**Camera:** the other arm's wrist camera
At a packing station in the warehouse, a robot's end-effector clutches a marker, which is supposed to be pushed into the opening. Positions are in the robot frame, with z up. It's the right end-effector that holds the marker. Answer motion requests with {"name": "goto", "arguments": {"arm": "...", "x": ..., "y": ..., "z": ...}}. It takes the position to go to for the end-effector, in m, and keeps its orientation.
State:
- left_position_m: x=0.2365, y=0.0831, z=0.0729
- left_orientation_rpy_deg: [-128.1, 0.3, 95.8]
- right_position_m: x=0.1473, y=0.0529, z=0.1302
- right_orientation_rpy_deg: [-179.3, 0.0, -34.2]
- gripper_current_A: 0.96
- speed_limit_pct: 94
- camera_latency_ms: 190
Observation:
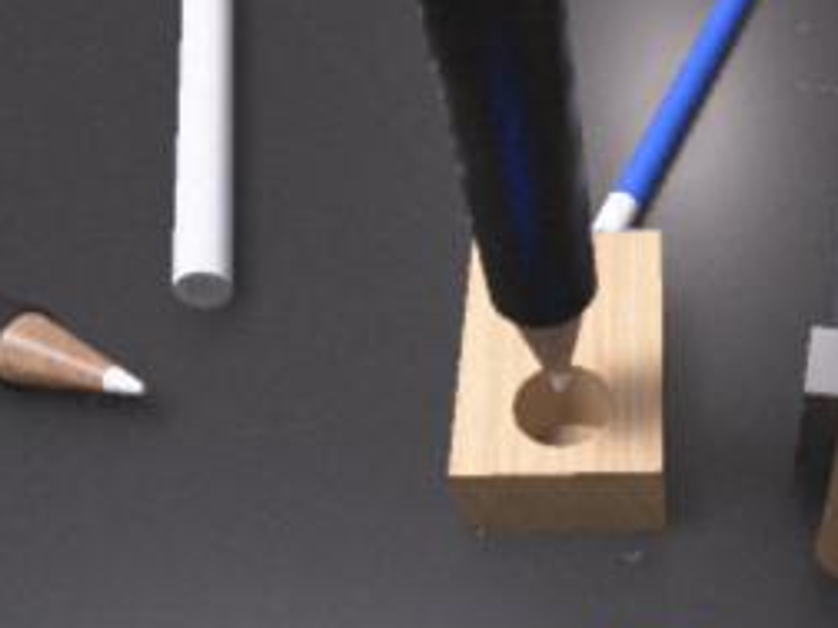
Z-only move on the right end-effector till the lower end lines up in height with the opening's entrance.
{"name": "goto", "arguments": {"arm": "right", "x": 0.1473, "y": 0.0529, "z": 0.1240}}
